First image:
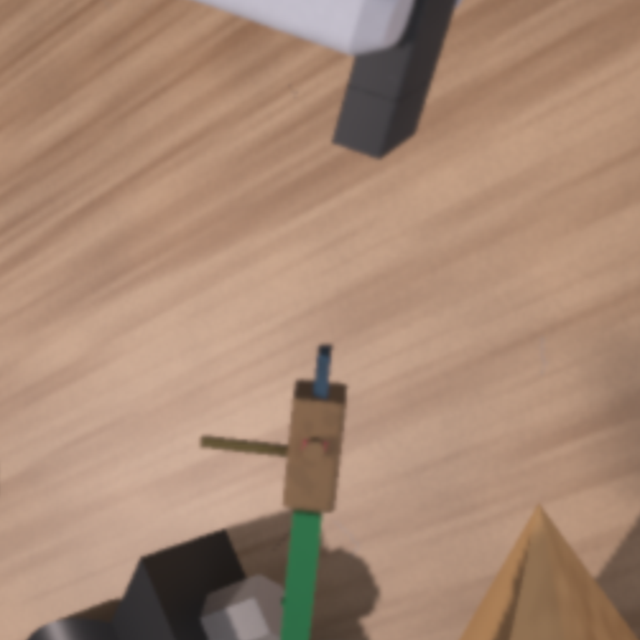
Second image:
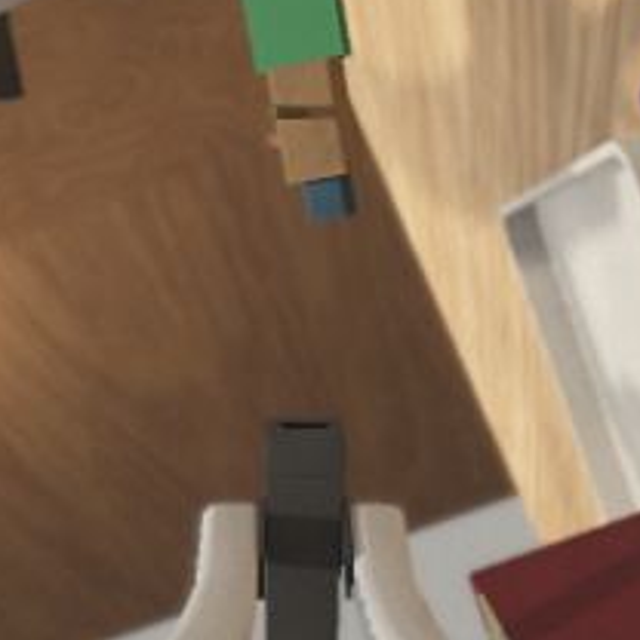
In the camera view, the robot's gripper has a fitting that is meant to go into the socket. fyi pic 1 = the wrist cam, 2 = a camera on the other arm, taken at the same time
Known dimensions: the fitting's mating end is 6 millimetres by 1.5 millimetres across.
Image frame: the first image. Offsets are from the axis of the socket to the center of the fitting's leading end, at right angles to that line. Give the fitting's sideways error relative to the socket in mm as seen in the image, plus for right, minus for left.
+1 mm
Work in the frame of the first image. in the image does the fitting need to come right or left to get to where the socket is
left
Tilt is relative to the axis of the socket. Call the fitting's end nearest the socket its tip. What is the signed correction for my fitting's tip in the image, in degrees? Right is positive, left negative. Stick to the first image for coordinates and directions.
10°
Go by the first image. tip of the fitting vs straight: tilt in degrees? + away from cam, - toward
+14°
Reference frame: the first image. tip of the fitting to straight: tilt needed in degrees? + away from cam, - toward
-14°
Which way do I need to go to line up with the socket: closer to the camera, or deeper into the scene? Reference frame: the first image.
Closer to the camera.
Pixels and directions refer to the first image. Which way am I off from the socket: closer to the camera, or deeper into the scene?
Deeper into the scene.
